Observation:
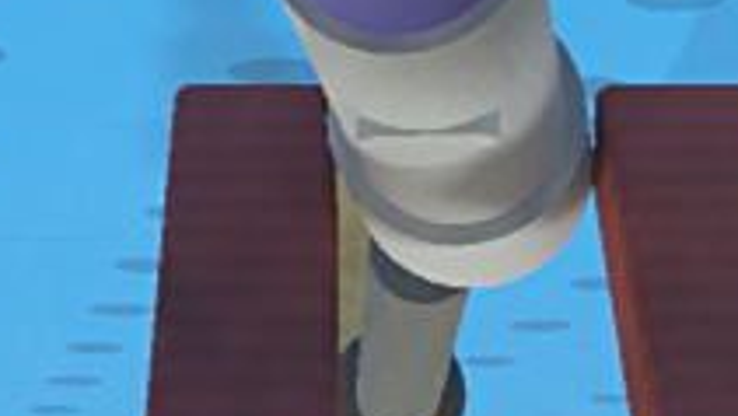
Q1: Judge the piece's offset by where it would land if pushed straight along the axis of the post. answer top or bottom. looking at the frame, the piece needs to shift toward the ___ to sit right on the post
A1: top

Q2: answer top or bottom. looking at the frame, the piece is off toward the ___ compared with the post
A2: bottom

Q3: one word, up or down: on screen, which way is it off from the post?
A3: down

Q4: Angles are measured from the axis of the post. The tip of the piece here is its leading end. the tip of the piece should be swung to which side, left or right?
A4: left

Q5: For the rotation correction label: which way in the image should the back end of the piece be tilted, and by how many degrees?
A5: Right, 7°

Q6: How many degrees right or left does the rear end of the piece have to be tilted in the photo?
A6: 7° right.

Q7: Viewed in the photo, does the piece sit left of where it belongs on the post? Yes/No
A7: No

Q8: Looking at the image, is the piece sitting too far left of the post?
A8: No
